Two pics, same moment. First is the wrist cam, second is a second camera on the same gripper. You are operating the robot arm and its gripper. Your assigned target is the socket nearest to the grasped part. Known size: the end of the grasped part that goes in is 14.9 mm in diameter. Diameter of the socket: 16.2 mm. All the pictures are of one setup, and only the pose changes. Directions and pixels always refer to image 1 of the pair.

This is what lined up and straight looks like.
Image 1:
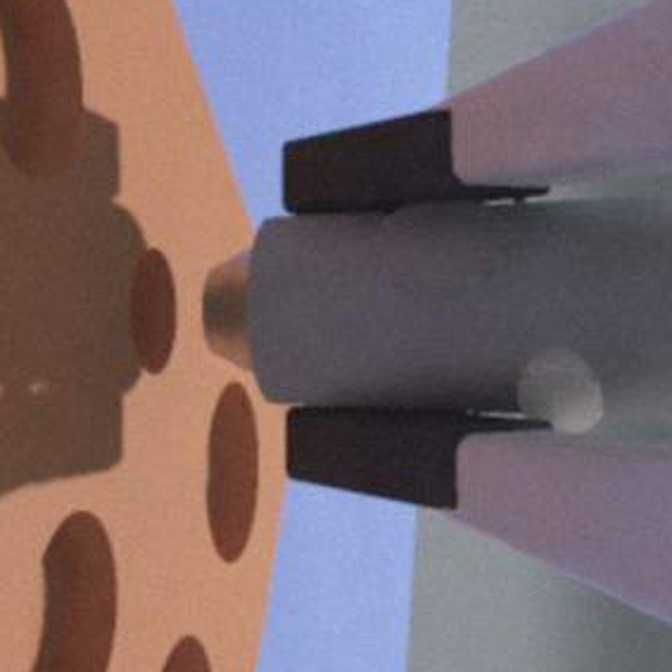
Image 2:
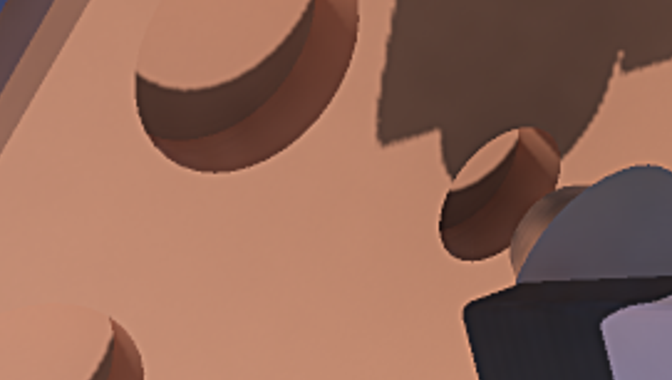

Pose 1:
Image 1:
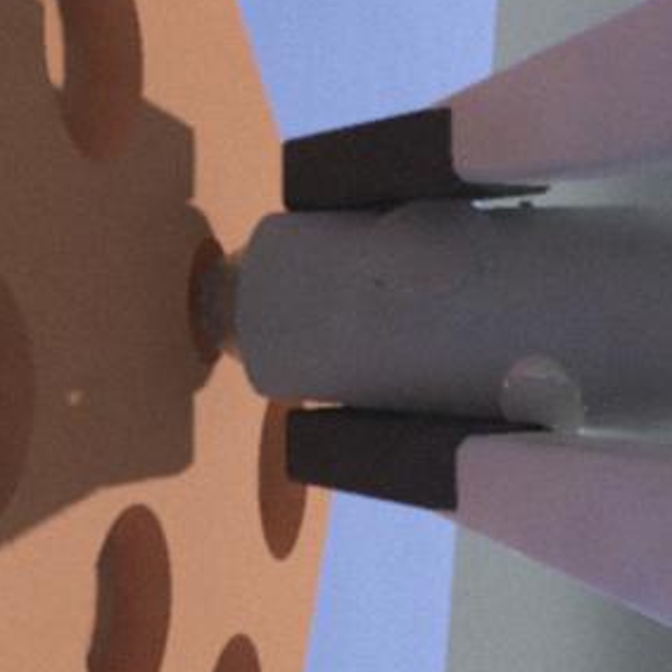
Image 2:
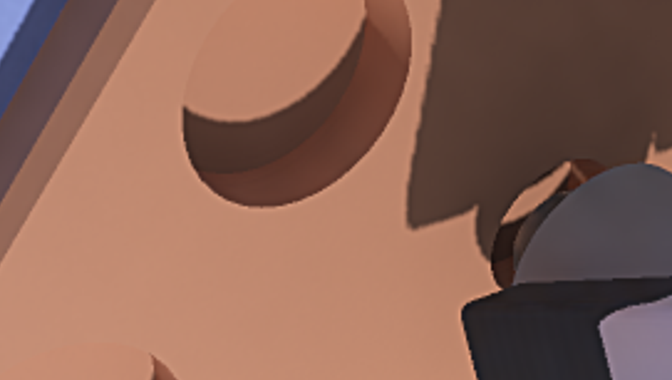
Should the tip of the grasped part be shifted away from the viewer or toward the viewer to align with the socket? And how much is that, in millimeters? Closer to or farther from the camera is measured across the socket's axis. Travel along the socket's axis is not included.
toward, 1 mm

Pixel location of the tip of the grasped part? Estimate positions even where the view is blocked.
[217, 303]
